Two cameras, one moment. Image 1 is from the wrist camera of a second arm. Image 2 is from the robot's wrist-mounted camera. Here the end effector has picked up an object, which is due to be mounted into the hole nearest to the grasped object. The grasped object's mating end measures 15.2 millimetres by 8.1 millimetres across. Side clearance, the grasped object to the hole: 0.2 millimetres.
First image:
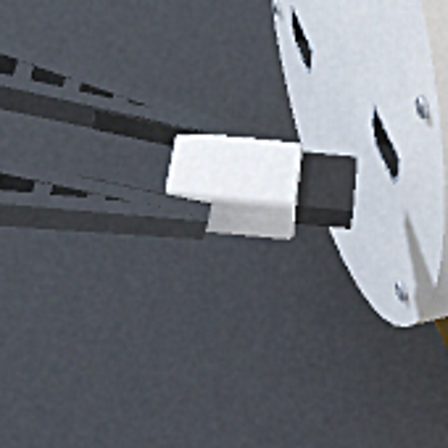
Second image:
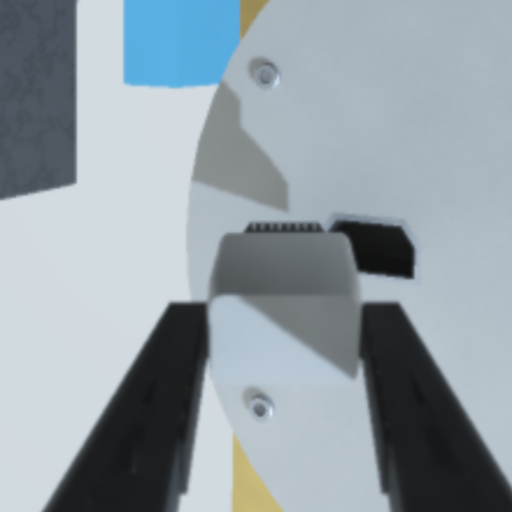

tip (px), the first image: [354, 196]
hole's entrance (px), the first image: [385, 147]
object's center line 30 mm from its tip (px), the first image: [208, 182]
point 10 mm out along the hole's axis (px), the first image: [340, 156]
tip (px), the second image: [284, 247]
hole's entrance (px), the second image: [367, 248]
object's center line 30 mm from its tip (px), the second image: [284, 316]
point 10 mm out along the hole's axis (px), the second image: [348, 262]
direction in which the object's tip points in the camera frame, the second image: [0.00, -0.09, 1.00]
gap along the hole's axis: 10.4 mm
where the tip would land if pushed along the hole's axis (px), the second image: [307, 234]
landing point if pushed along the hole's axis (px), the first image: [401, 186]
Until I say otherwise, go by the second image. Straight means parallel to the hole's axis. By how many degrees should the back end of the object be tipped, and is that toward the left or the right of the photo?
22°, toward the left.
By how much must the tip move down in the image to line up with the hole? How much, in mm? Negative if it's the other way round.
1.5
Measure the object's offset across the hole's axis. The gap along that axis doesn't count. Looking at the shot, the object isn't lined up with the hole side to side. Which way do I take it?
Right
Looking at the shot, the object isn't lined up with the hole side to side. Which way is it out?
Left
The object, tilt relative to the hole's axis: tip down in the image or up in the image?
up
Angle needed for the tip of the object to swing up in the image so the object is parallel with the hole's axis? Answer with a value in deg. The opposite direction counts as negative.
-2
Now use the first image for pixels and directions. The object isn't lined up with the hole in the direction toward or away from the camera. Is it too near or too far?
Too near
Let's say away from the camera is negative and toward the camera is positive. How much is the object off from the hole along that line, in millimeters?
+5.8 mm
